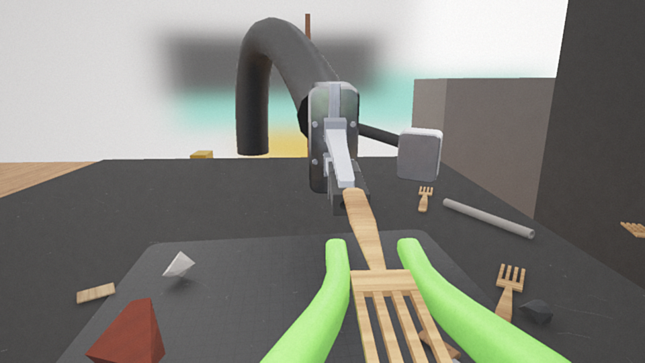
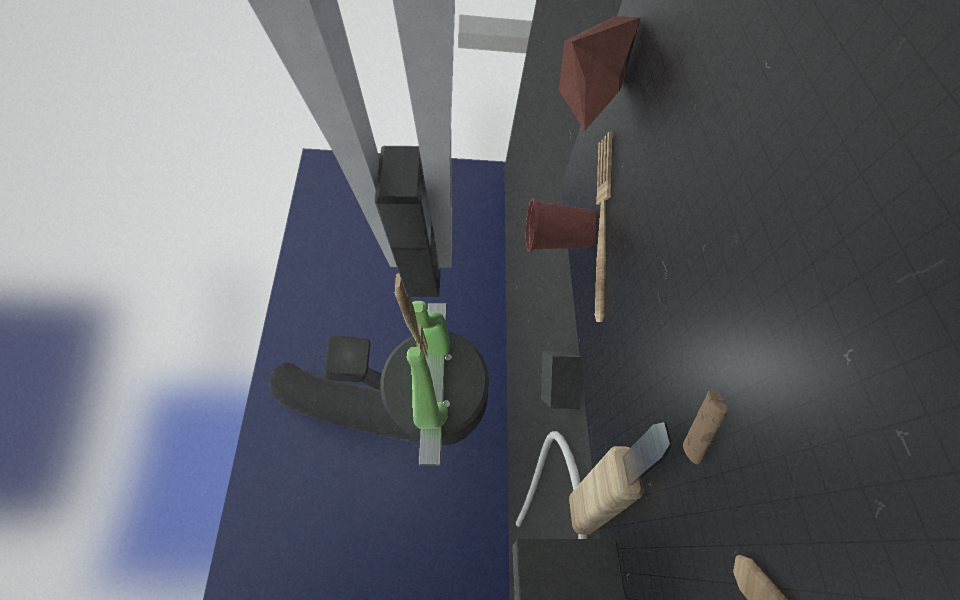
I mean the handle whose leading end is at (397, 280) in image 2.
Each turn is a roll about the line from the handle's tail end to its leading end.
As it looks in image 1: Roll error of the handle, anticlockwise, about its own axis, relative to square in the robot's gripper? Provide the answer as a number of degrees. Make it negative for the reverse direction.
0.0
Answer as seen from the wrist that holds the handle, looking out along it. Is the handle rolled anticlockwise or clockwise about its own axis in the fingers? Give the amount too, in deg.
0.0°
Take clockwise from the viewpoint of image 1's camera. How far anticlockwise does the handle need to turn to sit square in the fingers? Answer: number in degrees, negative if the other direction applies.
0.0
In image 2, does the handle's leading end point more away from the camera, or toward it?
Toward
